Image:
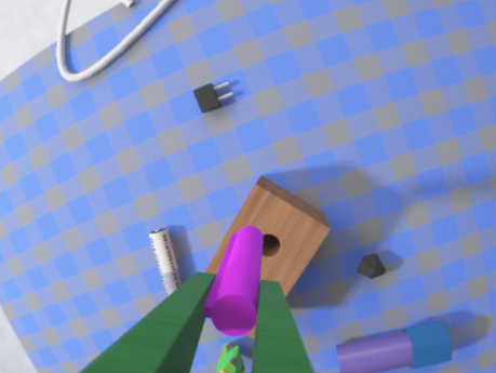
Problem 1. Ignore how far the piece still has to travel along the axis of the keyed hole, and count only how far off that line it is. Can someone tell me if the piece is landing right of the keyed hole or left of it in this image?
It's landing left of it.
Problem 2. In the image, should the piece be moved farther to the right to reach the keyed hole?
Yes
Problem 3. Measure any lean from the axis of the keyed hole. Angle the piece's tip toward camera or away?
toward
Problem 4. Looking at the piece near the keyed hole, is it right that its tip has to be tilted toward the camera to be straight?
Yes
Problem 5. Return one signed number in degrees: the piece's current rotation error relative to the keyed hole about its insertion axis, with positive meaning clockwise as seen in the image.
-24
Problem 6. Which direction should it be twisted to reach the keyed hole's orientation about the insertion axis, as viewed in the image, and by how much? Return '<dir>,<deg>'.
clockwise,24
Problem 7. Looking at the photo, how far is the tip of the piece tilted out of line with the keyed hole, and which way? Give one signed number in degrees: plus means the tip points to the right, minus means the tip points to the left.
-2°
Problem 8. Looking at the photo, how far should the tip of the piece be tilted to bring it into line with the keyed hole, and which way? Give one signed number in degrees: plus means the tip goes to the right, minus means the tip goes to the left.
2°
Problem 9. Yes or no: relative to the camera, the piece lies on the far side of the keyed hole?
No
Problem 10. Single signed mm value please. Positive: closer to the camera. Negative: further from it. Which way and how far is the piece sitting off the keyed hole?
10
